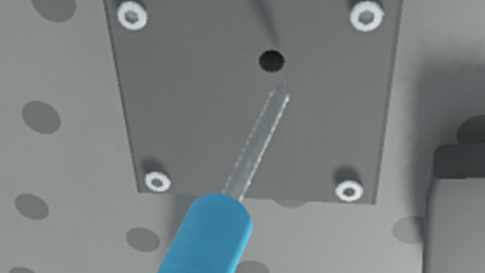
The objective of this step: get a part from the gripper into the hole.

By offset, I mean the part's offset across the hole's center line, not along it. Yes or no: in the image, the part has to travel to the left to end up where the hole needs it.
Yes
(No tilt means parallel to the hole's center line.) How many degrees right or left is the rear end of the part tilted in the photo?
8° left.
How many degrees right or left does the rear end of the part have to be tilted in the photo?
8° right.
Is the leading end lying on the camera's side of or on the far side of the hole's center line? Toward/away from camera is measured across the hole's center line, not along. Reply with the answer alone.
far side
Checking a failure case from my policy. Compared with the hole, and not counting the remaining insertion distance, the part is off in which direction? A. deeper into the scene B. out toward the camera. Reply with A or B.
A
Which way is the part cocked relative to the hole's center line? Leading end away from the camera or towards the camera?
away
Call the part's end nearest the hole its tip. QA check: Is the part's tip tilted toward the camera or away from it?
The tip is tilted 8° away from the camera.
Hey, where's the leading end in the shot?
[286, 80]
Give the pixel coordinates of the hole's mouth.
[271, 61]
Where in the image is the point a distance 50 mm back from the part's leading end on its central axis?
[203, 256]
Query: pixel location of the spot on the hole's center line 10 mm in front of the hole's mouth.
[263, 99]
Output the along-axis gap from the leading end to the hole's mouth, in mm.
2.4 mm
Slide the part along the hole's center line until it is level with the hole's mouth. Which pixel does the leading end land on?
[288, 71]
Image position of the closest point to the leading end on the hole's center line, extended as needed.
[269, 70]
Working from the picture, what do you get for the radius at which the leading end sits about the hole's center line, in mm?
3.6 mm
